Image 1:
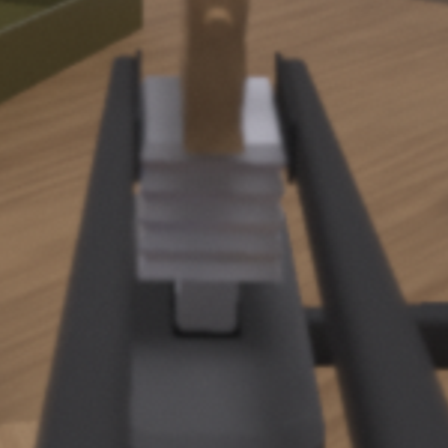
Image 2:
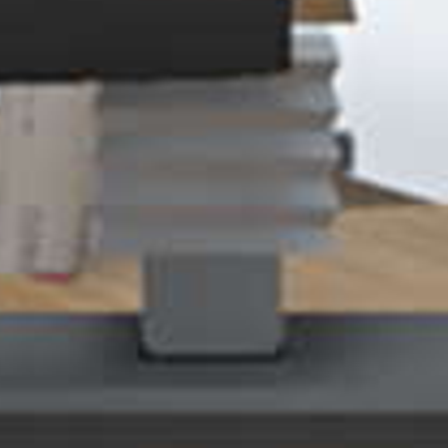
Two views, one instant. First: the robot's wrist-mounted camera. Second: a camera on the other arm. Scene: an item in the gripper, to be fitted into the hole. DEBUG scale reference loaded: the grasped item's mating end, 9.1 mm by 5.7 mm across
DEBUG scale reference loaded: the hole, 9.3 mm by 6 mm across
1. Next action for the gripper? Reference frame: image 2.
It's lined up and straight, so guide it straight in.
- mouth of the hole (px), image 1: [204, 307]
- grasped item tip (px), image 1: [204, 306]
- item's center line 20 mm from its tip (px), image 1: [209, 126]
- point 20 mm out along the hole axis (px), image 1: [209, 127]
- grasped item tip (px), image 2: [210, 342]
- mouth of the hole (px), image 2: [210, 344]
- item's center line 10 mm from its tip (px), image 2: [211, 198]
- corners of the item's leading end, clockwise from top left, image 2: [149, 331], [268, 331], [273, 353], [150, 353]
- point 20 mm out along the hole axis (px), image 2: [213, 52]
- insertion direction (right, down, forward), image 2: [0.00, 0.98, 0.21]
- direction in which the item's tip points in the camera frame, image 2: [0.00, 0.98, 0.21]
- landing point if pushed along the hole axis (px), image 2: [210, 344]
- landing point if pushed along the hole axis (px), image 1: [204, 307]
